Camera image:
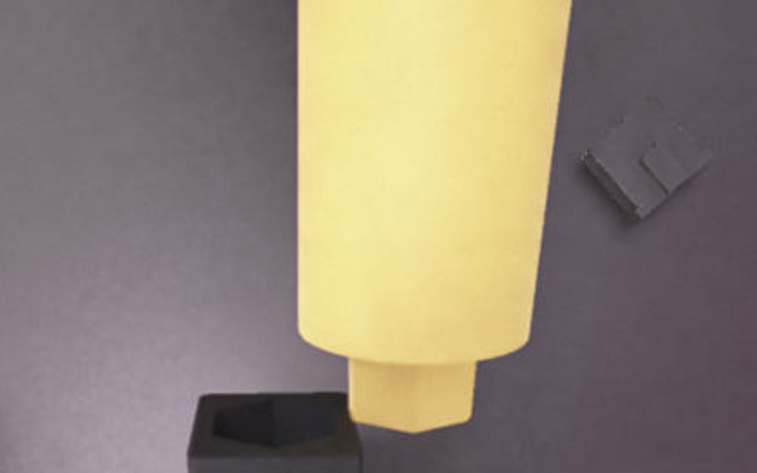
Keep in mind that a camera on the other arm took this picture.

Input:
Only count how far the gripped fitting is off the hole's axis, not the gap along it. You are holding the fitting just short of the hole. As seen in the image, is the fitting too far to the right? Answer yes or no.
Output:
Yes
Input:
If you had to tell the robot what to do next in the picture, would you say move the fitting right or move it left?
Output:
I'd say move it left.
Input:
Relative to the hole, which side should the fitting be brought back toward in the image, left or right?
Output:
Left
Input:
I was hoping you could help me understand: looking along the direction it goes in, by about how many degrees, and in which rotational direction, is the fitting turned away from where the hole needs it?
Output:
3° clockwise
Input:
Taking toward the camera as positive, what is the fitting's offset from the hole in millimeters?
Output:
-4.0 mm
